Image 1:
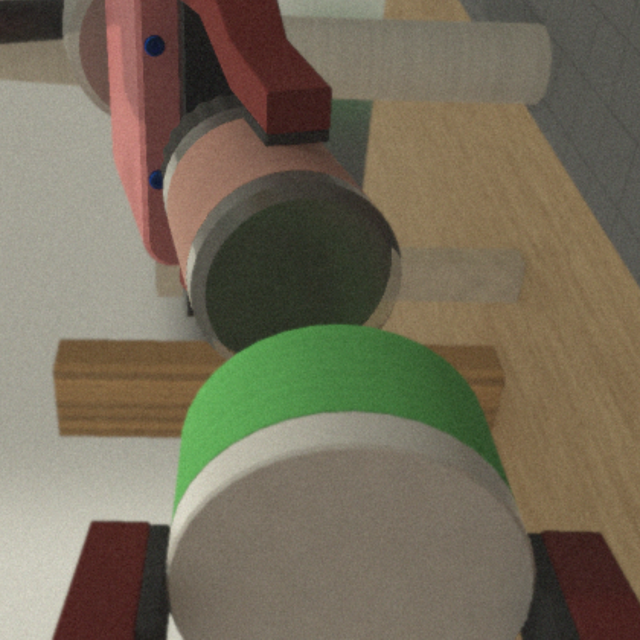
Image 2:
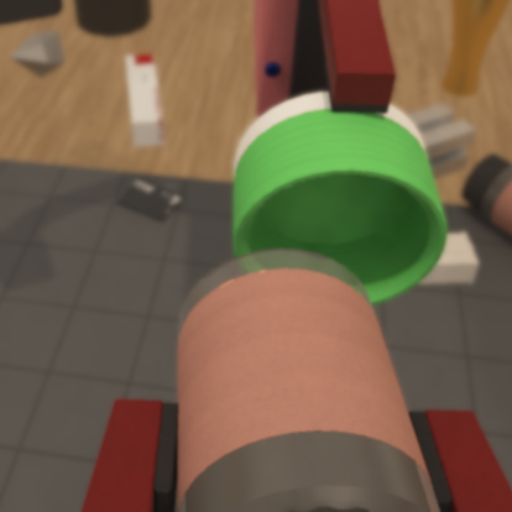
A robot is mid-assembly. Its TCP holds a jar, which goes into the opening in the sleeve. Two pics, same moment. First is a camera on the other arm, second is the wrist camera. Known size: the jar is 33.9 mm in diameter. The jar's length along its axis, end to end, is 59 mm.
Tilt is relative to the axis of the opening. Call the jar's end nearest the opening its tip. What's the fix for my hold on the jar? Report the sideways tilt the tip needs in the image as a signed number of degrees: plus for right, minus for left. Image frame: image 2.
5°
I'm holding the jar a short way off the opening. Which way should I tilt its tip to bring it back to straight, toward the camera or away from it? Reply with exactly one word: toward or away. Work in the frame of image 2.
toward
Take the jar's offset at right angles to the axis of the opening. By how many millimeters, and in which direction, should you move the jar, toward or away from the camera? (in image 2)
6.1 mm away from the camera
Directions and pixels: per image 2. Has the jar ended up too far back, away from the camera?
No
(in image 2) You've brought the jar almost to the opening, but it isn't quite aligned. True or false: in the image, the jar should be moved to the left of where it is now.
False
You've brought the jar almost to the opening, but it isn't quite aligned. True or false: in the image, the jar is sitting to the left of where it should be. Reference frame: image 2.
True
